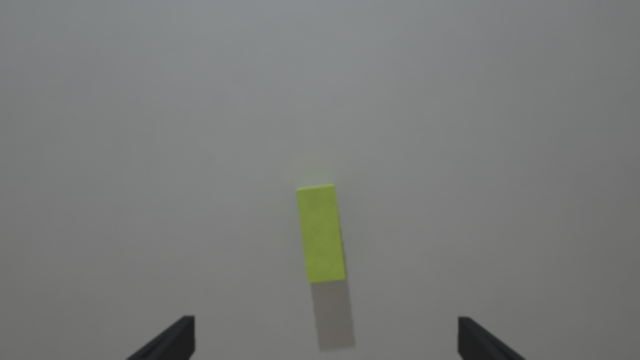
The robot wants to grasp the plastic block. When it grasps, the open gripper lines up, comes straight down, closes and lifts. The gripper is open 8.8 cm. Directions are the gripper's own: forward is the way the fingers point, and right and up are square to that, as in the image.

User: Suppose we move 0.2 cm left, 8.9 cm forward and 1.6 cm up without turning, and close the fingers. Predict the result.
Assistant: It's held firmly, and lifts cleanly.

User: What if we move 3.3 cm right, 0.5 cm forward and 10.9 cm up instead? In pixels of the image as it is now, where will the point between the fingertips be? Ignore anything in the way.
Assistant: (422, 9)

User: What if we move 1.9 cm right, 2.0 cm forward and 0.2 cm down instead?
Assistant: (372, 314)

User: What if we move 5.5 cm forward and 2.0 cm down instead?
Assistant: (325, 319)

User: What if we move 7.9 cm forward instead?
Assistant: (325, 266)
